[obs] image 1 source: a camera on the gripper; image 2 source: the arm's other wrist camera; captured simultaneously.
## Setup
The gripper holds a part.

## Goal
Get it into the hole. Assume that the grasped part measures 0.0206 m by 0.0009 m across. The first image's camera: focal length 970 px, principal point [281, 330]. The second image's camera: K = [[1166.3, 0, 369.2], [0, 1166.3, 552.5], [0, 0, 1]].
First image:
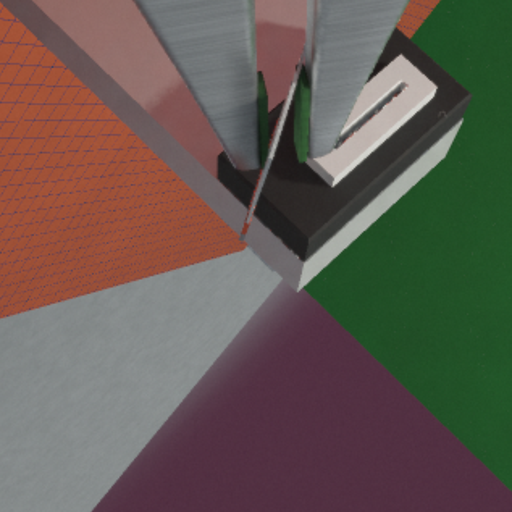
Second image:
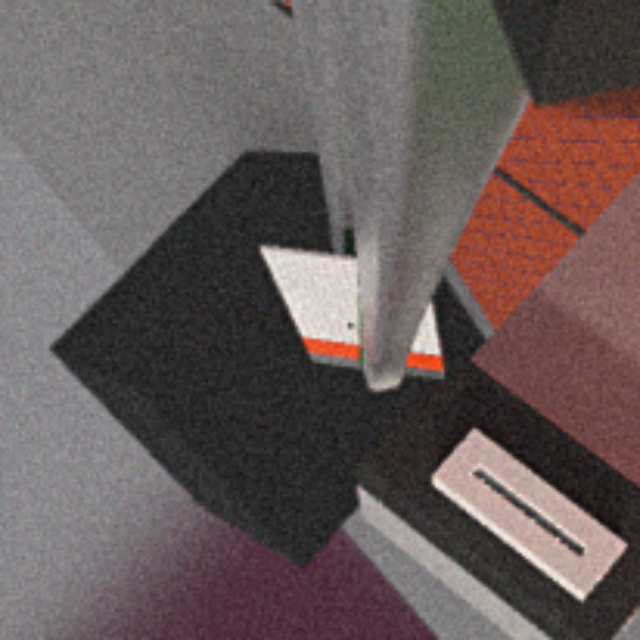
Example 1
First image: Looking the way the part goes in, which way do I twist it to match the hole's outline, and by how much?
Clockwise, 30°
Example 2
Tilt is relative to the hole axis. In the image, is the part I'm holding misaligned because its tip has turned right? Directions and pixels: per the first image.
No
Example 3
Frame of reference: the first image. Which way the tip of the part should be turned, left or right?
It should be turned to the right.
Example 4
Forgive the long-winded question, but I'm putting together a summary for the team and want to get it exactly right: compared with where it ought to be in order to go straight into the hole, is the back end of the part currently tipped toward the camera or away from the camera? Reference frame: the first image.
Toward
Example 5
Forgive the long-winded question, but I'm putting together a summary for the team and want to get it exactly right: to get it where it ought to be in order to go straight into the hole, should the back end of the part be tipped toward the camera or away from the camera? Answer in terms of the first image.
Away
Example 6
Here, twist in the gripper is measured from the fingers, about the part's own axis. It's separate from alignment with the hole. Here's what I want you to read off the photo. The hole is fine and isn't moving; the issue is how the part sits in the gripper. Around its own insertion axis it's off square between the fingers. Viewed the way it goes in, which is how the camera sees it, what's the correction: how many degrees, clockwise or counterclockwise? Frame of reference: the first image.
28 degrees counterclockwise
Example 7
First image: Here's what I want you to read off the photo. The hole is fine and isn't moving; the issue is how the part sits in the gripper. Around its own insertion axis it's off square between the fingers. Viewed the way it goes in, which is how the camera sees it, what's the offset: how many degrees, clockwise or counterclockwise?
28 degrees clockwise
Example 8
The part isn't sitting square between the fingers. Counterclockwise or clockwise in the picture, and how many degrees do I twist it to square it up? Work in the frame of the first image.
Counterclockwise, 28°
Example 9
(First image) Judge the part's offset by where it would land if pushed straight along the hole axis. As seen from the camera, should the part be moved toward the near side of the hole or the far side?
far
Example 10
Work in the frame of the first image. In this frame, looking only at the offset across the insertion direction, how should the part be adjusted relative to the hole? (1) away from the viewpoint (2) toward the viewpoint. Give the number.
1
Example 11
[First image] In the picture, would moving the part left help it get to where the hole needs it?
No
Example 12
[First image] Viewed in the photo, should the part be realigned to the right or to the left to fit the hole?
Right
